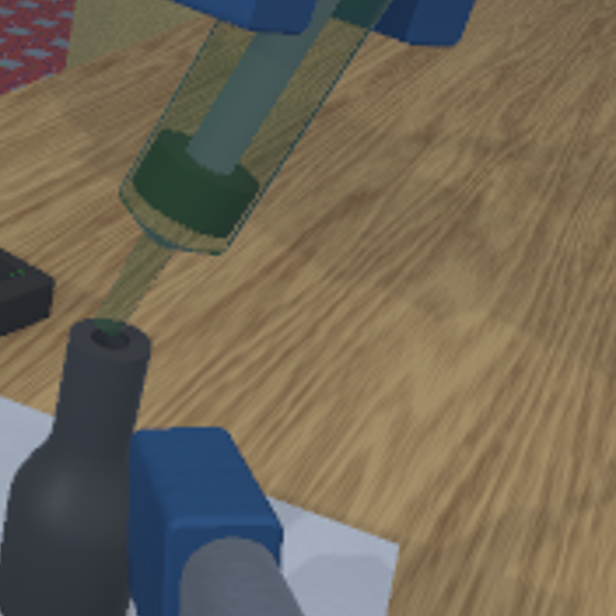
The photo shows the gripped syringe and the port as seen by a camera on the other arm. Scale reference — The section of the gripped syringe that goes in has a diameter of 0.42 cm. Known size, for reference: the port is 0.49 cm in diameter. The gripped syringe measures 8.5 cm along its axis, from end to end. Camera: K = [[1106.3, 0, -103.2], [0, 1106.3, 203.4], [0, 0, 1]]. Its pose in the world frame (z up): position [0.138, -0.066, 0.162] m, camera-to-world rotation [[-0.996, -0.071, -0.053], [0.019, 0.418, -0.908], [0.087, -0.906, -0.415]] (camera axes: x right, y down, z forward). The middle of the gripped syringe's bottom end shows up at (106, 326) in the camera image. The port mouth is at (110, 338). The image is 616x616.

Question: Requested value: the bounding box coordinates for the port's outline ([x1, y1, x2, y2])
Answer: [90, 328, 130, 349]
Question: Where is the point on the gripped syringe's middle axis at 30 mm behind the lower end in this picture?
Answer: (235, 116)
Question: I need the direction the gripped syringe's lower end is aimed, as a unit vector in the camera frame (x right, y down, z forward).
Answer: [-0.39, 0.81, 0.43]
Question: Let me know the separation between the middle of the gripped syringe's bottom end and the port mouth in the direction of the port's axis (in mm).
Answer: 2.1 mm
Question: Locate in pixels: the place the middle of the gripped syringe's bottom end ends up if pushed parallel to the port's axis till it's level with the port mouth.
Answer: (103, 341)
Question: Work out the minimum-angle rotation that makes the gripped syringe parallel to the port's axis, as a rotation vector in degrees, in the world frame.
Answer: [4, 18, 0]
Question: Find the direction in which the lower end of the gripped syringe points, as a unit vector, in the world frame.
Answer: [0.31, -0.06, -0.95]
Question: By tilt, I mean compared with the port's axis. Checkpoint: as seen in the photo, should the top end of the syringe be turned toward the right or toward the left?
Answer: left
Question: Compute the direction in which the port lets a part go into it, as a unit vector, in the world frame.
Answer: [0.00, 0.00, -1.00]
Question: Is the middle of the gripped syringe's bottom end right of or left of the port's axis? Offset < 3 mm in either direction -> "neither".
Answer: neither
